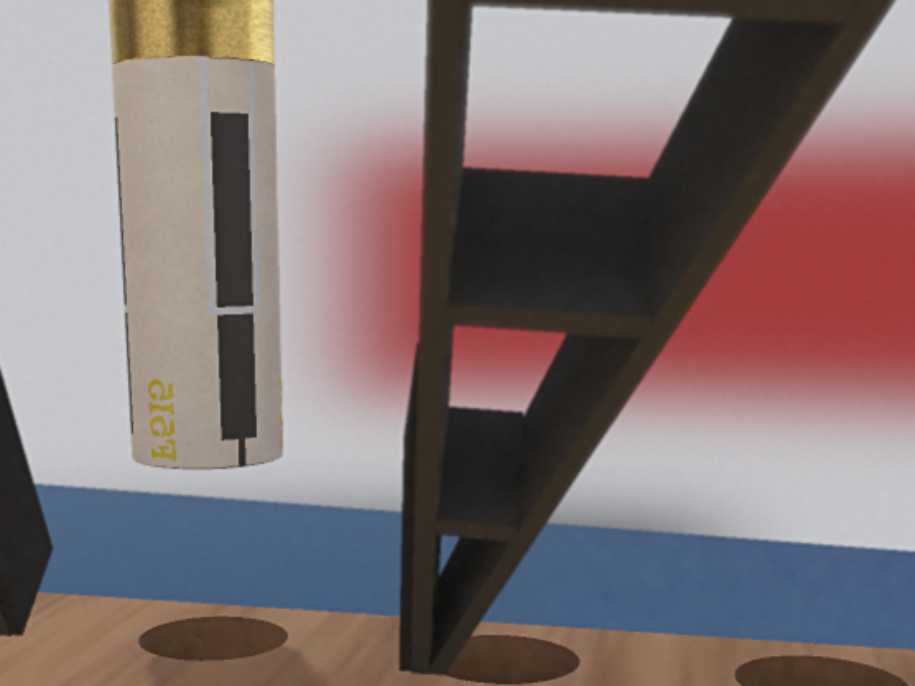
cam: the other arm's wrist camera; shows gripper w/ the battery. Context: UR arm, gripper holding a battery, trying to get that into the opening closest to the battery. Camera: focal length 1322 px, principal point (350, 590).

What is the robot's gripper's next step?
It's lined up and straight, so slide it straight in.
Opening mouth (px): (213, 637)
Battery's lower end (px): (208, 457)
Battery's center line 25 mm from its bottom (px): (201, 273)
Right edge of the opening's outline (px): (287, 634)
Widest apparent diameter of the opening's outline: 149 px
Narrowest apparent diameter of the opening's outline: 44 px
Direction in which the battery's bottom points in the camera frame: [0.01, 0.96, 0.26]
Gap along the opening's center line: 26.2 mm
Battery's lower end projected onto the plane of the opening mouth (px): (214, 637)
